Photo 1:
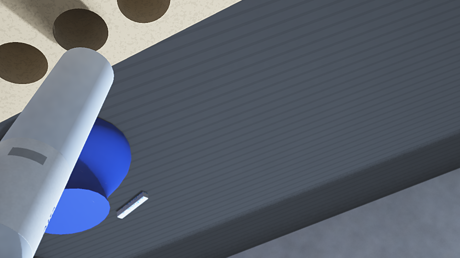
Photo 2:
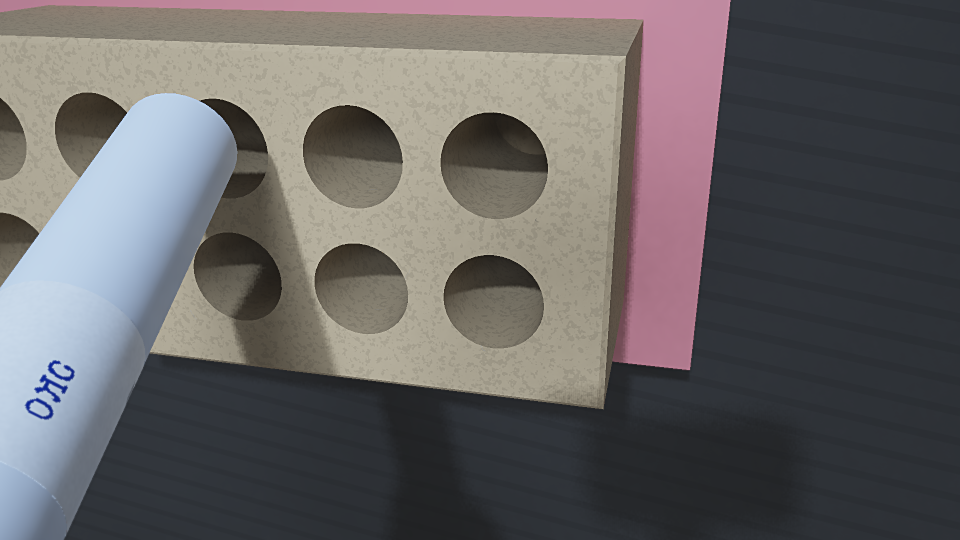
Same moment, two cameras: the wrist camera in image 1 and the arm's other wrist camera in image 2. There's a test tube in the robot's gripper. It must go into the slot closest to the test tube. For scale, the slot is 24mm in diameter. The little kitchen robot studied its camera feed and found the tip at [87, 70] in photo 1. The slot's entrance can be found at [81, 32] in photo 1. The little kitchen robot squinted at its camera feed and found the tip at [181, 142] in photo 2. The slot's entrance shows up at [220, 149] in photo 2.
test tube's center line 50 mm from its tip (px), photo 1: [45, 143]
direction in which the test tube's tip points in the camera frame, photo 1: [0.01, -0.62, 0.79]
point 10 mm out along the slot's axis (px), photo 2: [198, 161]
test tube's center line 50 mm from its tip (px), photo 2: [92, 294]
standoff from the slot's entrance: 19 mm
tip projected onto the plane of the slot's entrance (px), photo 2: [227, 121]
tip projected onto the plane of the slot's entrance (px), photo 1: [84, 45]
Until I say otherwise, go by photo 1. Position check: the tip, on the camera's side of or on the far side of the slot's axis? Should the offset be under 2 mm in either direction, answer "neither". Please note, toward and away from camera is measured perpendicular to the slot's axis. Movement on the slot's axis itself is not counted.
far side
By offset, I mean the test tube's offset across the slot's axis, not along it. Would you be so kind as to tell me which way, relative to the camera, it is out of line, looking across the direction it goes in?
Away from the camera
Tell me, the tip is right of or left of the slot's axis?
right
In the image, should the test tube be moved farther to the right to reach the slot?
No
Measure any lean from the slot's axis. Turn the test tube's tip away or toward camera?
toward
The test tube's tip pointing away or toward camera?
away
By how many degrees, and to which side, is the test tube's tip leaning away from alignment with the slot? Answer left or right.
18.4 degrees, right
